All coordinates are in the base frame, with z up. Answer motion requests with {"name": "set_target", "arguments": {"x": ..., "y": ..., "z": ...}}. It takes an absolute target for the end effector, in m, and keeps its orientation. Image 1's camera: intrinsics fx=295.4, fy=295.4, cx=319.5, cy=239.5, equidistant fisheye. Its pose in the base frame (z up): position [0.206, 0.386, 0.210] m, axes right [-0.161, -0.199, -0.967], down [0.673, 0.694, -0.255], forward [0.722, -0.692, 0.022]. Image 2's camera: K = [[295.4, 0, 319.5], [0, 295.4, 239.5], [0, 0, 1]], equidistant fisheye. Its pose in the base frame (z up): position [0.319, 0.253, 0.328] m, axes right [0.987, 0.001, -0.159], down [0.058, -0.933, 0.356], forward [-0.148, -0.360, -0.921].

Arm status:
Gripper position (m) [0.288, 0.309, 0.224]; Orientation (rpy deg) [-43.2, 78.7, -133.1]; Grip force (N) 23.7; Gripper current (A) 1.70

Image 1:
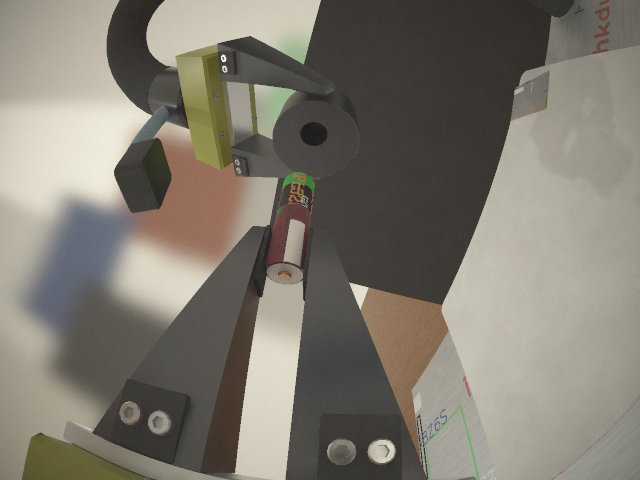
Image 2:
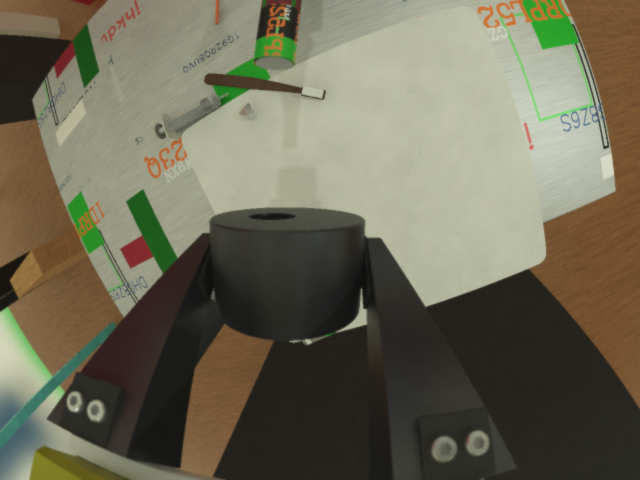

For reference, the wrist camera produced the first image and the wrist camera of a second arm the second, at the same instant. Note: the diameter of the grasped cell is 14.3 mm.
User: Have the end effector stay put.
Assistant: {"name": "set_target", "arguments": {"x": 0.288, "y": 0.309, "z": 0.224}}
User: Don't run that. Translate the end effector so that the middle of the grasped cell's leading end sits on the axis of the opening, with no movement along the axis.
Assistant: {"name": "set_target", "arguments": {"x": 0.288, "y": 0.309, "z": 0.221}}
